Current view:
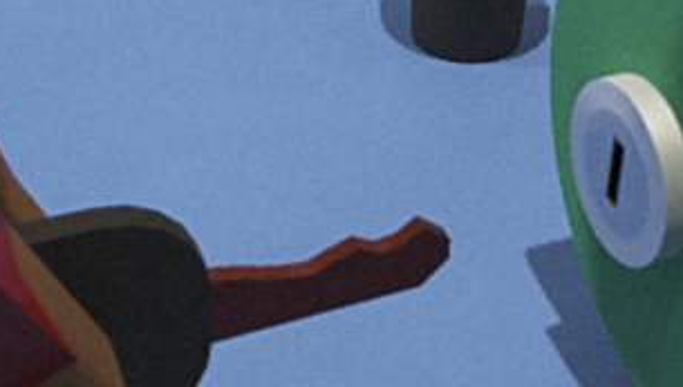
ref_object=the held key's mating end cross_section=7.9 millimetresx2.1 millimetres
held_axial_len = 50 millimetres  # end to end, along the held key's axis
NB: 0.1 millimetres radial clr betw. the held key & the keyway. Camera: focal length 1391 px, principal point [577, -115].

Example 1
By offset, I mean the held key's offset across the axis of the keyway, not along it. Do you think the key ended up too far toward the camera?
No
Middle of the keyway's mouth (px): [615, 172]
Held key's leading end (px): [446, 242]
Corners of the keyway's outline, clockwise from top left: [614, 135], [625, 148], [616, 209], [605, 196]
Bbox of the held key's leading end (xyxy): [441, 227, 450, 258]
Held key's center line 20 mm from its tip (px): [253, 292]
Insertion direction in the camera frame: [0.88, -0.12, 0.47]
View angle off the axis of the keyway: 63°
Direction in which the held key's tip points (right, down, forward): [0.88, -0.12, 0.47]
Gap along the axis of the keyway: 1.90 cm
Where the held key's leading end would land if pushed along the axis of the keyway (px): [606, 200]
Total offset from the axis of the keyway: 0.44 cm
